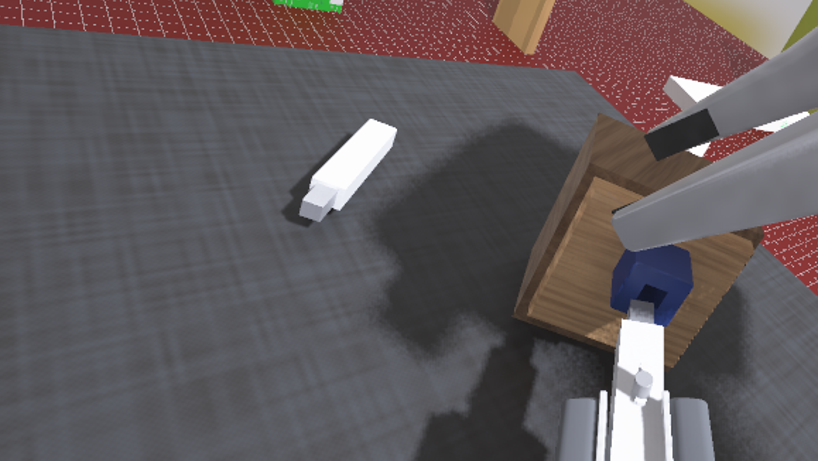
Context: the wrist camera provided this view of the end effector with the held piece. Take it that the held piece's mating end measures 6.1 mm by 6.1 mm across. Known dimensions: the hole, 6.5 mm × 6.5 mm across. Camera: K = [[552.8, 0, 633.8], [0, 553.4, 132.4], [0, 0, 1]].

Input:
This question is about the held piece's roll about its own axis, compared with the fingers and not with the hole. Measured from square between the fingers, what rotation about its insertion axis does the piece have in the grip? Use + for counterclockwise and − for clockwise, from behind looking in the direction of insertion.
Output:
-10.7°

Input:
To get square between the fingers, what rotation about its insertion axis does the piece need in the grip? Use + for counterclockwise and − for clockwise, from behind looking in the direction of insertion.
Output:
10.7°

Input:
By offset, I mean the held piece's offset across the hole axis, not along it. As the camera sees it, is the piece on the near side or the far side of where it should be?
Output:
the far side

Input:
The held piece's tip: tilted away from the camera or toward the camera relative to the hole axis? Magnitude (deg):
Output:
away, 1.5°

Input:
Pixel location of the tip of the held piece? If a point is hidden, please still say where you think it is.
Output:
[640, 309]

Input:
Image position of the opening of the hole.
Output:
[651, 296]

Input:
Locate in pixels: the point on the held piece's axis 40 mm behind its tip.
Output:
[634, 454]

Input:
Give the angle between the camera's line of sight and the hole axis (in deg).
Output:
42.2°

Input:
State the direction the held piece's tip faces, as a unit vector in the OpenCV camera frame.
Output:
[0.04, -0.41, 0.91]

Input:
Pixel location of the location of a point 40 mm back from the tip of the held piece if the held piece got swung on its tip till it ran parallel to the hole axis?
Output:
[638, 458]

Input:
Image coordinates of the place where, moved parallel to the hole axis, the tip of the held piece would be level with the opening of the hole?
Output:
[640, 305]
